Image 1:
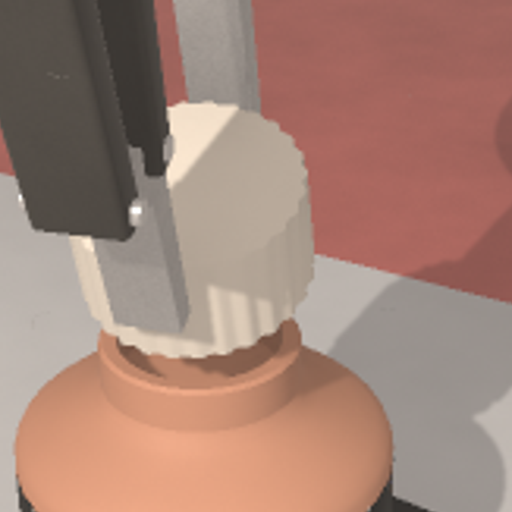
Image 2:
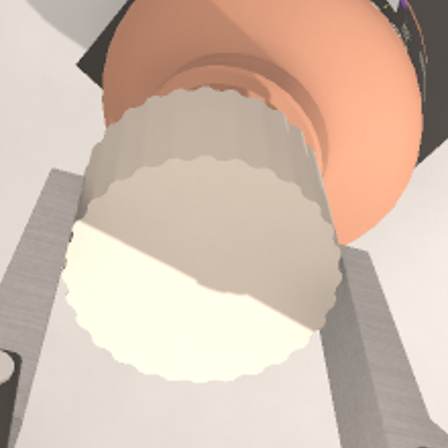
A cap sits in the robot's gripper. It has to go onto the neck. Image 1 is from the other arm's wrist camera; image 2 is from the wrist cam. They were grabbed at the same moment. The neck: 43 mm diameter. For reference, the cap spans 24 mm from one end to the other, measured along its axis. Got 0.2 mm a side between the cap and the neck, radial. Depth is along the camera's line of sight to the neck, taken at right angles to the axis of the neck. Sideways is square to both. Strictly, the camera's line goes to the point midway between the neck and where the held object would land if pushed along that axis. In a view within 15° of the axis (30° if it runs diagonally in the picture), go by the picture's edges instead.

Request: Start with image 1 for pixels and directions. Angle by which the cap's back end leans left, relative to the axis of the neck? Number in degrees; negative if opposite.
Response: 5.3

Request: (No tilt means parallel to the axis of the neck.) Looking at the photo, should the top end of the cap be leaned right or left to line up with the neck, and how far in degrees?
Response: Right, 5.3°

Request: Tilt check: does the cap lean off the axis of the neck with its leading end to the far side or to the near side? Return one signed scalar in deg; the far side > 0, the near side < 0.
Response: 17.4

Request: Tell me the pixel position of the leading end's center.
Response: [197, 269]

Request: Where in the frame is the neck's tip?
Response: [199, 335]

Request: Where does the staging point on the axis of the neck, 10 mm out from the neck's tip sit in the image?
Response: [198, 294]

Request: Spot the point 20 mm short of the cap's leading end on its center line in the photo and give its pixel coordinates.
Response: [186, 199]

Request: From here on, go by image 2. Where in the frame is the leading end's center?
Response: [203, 193]

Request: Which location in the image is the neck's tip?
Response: [225, 159]

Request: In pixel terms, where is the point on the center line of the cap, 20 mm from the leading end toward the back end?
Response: [202, 260]

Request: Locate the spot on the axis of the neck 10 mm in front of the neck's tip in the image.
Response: [211, 180]

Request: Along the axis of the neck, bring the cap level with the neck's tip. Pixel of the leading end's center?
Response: [224, 158]

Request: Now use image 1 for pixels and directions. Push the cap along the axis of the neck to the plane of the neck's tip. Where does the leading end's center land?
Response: [199, 335]

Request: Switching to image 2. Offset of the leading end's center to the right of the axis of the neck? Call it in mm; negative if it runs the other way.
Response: 0
